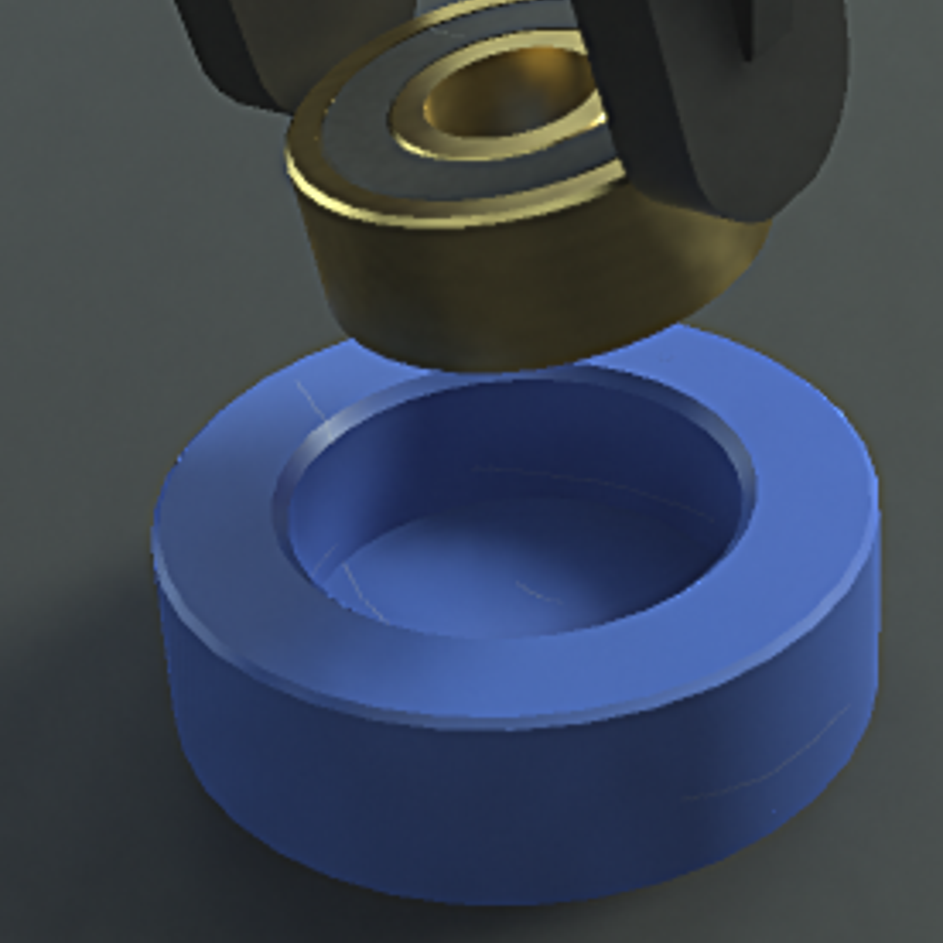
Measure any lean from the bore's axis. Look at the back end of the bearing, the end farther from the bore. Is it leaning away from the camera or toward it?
Toward it
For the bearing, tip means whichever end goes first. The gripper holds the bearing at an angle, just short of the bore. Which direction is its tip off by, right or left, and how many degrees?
Right, 9 degrees
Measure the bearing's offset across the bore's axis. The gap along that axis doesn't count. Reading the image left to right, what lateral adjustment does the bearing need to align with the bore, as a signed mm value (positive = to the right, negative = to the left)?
-2.4 mm
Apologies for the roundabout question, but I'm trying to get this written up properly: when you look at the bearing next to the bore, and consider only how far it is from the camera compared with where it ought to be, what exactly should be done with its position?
Move it closer to the camera
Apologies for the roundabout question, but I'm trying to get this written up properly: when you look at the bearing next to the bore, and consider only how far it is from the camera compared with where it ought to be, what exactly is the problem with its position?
It's too far from the camera
